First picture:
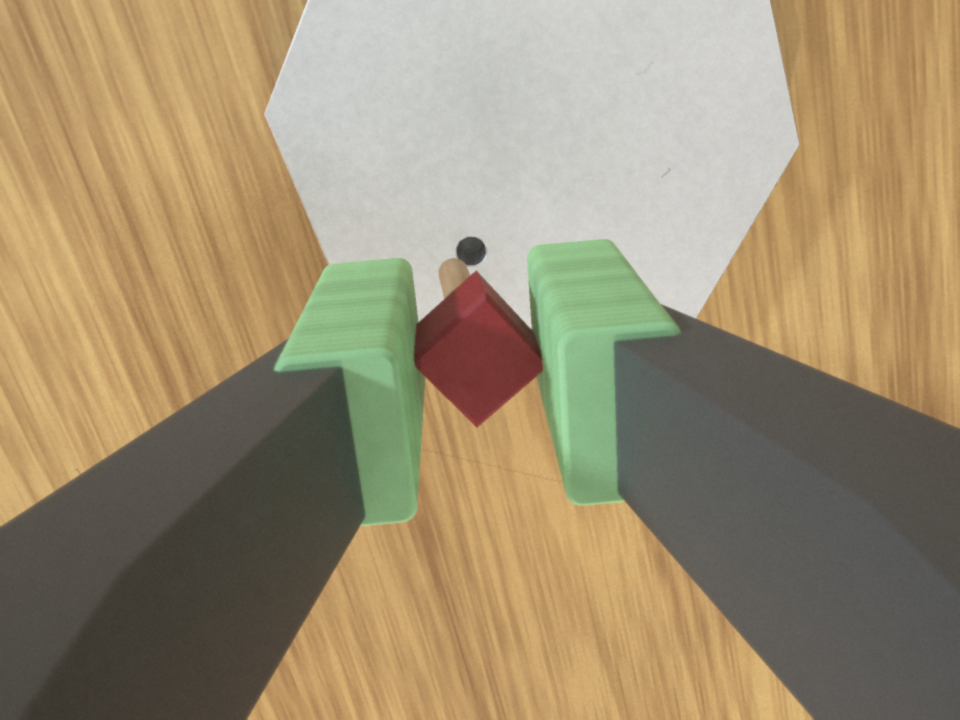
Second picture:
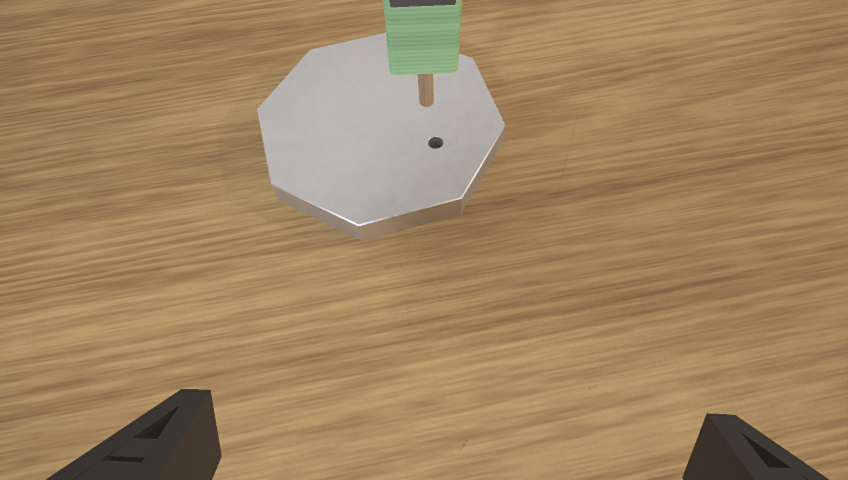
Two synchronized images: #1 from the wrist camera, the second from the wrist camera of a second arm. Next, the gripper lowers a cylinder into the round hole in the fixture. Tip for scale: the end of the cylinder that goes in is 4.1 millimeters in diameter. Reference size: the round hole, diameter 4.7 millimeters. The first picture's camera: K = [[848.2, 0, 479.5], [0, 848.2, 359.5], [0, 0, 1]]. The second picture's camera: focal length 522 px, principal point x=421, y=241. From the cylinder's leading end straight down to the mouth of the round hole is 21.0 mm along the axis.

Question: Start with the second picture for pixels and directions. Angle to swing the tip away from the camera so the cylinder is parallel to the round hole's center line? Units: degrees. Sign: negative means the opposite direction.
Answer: +4

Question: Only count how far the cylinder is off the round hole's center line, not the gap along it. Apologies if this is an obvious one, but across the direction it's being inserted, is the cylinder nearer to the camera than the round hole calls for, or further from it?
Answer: nearer

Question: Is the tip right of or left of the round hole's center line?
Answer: left
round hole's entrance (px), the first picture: x=471, y=251
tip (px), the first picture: x=453, y=272
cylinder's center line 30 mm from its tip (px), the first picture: x=474, y=342
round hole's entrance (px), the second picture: x=435, y=142
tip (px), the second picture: x=426, y=102
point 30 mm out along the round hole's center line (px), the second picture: x=434, y=69
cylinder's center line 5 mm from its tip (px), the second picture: x=426, y=88
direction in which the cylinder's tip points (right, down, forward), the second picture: [0.05, 0.53, 0.85]
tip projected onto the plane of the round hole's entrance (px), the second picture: x=428, y=150
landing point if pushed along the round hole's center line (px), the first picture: x=451, y=238

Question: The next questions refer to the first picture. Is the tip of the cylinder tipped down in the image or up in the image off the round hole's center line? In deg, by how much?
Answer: down, 1°

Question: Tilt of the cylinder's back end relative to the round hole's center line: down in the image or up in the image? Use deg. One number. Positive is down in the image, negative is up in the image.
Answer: -1
